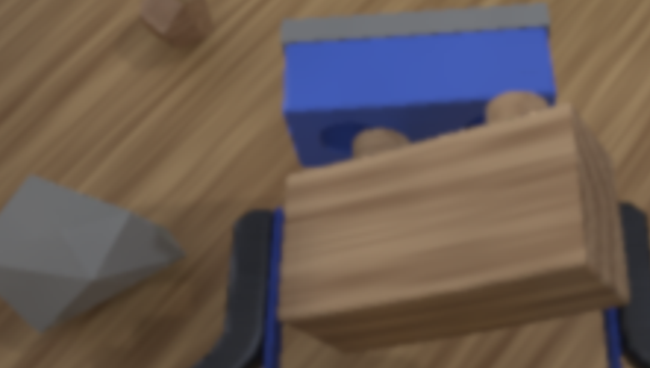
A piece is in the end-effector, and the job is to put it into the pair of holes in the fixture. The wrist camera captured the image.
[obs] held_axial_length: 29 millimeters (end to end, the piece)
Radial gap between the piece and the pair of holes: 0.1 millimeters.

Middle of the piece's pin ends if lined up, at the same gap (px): [422, 139]
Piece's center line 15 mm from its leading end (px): [448, 217]
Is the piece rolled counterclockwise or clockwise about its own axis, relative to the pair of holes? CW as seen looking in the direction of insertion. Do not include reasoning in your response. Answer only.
Counterclockwise
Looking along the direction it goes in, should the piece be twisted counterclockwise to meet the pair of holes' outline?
No.
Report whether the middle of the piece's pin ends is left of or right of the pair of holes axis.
Right
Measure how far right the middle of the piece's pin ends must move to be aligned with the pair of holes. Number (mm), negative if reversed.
-4
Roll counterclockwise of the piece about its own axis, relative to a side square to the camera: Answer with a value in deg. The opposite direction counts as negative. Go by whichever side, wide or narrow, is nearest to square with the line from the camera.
27
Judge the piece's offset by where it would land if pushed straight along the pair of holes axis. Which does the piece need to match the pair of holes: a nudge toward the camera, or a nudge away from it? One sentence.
It needs a nudge away from the camera.
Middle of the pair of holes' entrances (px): [422, 134]
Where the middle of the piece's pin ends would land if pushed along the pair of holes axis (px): [446, 118]
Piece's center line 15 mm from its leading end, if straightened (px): [454, 217]
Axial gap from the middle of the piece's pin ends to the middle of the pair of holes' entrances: 1 mm
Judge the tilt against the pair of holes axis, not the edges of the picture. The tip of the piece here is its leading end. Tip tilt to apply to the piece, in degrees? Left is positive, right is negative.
+3°
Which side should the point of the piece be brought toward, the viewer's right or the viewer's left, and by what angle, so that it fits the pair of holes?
The viewer's left, 3°
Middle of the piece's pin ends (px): [447, 123]
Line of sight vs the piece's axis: 59°
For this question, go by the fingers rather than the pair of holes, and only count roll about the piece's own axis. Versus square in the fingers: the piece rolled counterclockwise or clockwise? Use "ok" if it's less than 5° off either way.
Counterclockwise
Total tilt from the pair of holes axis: 3°
